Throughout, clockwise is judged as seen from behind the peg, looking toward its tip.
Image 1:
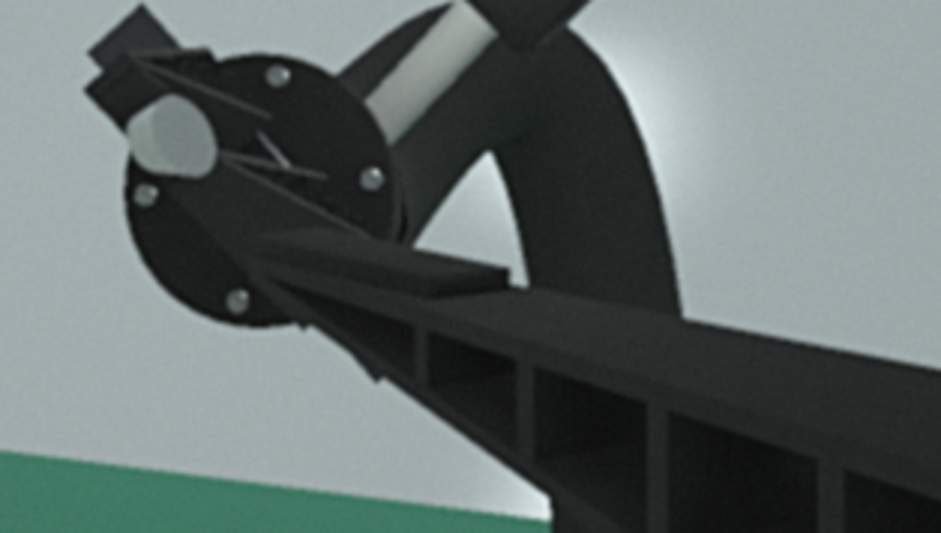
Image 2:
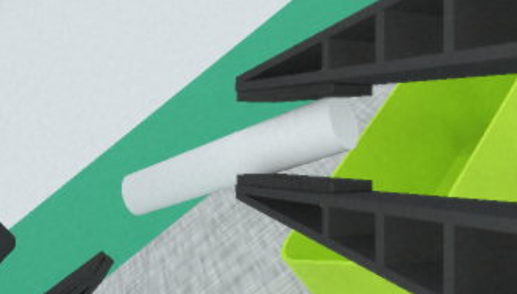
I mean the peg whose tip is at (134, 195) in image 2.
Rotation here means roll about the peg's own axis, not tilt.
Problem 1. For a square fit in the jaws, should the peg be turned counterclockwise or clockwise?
Clockwise
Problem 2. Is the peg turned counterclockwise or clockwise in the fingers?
Counterclockwise
